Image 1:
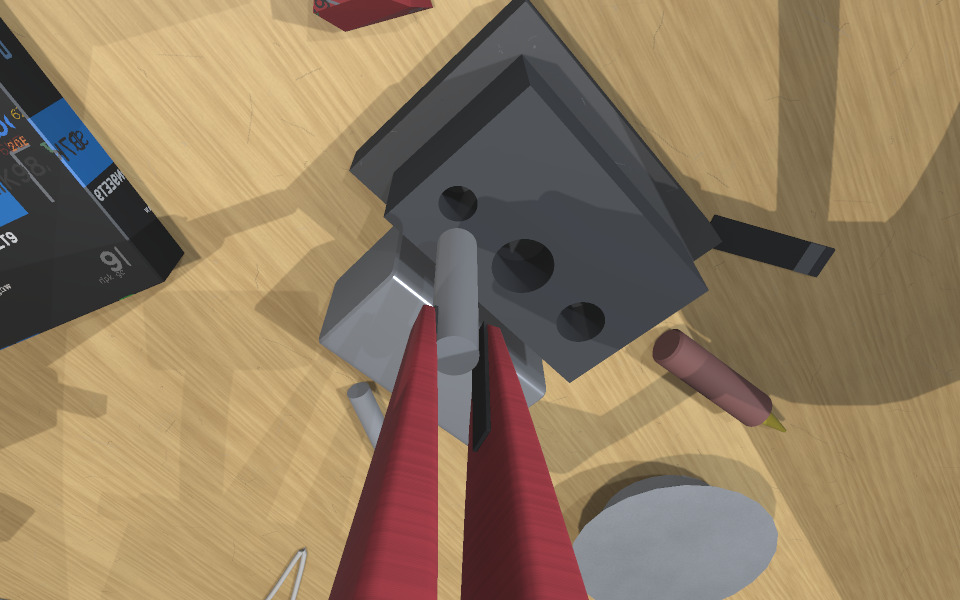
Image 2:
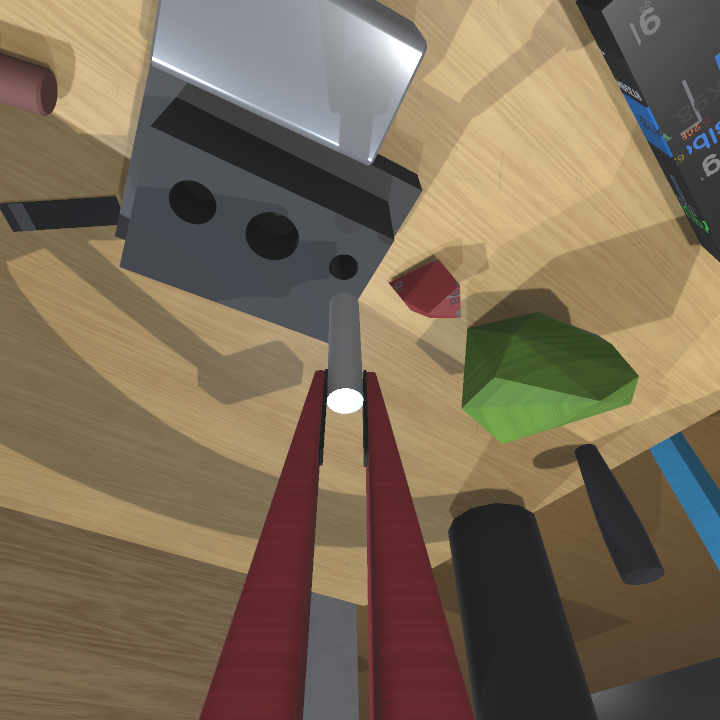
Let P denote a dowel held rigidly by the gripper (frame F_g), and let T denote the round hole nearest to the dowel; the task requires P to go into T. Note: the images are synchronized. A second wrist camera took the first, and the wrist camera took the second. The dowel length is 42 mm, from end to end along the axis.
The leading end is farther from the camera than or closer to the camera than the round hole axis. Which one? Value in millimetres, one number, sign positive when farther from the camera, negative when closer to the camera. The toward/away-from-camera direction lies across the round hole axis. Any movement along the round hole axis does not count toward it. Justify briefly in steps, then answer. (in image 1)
Image 1: leading end at (457, 245), round hole at (458, 203)
Image 2: leading end at (344, 305), round hole at (343, 267)
Let g be the gap along the axis, d the offset away from image 1's camera, and s the offset to the right in image 1
s ≈ 0.0 mm
In image 1 it looks 9.8 mm out along the axis: 0.43 g + 0.9 d = 9.8
In image 2 it looks 11.8 mm out along the axis: 0.52 g - 0.81 d + 0.27 s = 11.8
Solving: g = 22.7 mm, d = 0.0 mm
Answer: 0.0
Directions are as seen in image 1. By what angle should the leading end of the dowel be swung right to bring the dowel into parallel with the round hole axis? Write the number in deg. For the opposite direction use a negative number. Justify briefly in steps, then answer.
Leading end at (457, 245)
30 mm back along its center line: (455, 319)
If it were straight, that would be at (455, 319)
The difference has a component of 0.1 px left
At about 5.01 px/mm, that's 0.1 / 5.01 = 0.0 mm
Its back end leans asin(0.0 / 30) = 0° that way
Answer: 0
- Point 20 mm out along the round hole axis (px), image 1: (457, 240)
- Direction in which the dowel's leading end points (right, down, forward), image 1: [-0.02, -0.56, 0.83]
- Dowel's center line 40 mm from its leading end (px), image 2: (345, 396)
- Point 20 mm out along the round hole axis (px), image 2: (344, 300)
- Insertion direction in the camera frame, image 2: [-0.04, -0.67, 0.74]
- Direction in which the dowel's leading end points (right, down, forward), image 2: [-0.04, -0.67, 0.74]
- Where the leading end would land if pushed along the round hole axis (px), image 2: (343, 267)
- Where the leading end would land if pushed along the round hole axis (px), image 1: (458, 204)
